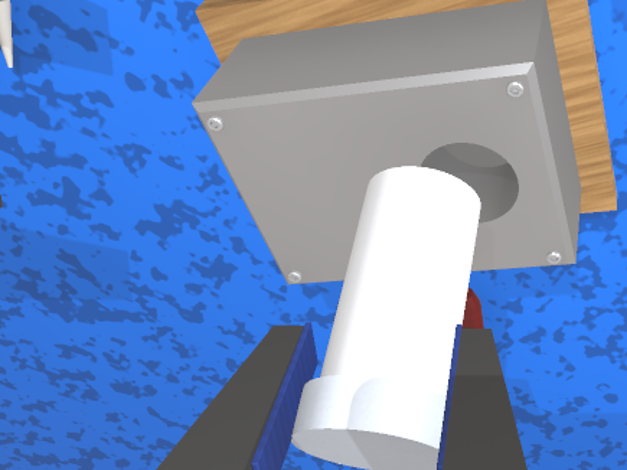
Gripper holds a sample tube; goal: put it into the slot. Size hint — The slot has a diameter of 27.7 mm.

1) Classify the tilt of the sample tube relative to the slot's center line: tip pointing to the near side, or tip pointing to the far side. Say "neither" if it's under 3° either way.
near side
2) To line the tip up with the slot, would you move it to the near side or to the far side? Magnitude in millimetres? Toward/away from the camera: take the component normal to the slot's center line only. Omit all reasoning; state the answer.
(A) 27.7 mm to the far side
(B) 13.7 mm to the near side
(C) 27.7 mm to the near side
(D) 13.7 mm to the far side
D
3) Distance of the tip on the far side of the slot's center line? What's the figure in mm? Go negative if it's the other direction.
-13.7
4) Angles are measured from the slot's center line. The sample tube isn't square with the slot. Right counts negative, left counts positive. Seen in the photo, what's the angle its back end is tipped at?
-4°
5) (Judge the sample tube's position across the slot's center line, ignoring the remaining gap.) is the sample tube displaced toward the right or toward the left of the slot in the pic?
toward the left
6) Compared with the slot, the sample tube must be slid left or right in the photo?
Right
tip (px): [425, 195]
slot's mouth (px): [468, 184]
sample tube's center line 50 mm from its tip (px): [383, 402]
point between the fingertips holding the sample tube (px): [386, 343]
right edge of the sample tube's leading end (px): [474, 205]
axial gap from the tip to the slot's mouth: 25.0 mm
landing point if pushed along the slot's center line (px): [444, 135]
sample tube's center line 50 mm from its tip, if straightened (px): [372, 362]
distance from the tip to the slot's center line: 16.8 mm
